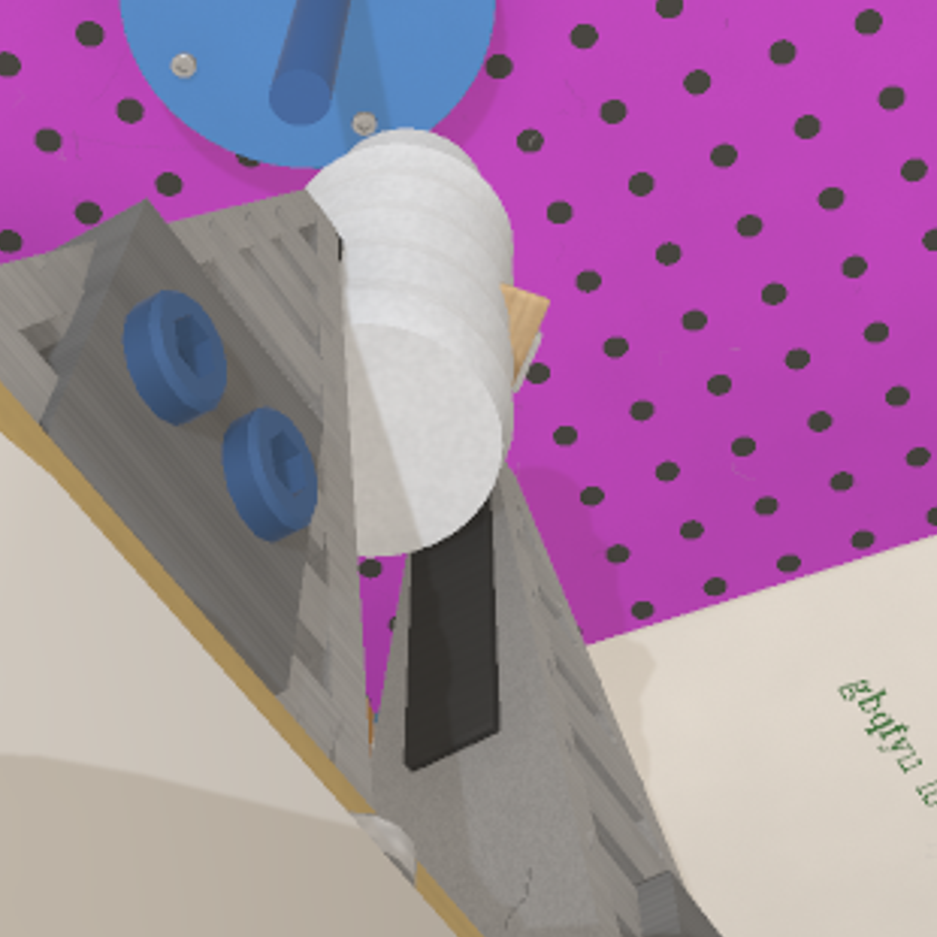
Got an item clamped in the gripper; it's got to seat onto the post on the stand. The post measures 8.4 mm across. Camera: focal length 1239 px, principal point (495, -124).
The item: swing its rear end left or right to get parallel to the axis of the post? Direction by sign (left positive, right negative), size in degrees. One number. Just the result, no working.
-3
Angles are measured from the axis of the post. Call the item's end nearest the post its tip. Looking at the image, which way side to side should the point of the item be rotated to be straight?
Left
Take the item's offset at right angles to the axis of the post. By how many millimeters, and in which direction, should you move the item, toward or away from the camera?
4.2 mm away from the camera
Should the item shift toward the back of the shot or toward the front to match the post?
Toward the back
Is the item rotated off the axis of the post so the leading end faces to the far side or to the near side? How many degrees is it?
3 deg to the far side
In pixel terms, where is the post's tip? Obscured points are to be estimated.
(300, 98)
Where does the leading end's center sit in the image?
(407, 200)
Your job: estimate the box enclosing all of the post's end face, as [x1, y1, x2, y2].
[268, 69, 331, 125]
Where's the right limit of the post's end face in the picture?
(331, 102)
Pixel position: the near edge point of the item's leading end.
(420, 128)
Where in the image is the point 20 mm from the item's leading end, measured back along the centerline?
(391, 301)
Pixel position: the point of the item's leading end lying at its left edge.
(330, 187)
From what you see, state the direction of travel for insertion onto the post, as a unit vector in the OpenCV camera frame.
[-0.03, -0.30, 0.95]
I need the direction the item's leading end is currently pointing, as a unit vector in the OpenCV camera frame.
[0.01, -0.23, 0.97]
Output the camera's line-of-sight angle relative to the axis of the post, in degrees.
28
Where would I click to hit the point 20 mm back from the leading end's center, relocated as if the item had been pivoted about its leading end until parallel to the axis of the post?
(400, 314)
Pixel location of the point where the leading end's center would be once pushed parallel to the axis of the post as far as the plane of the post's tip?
(414, 85)
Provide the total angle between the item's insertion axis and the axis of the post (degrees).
5
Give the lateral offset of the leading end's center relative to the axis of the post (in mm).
15.4
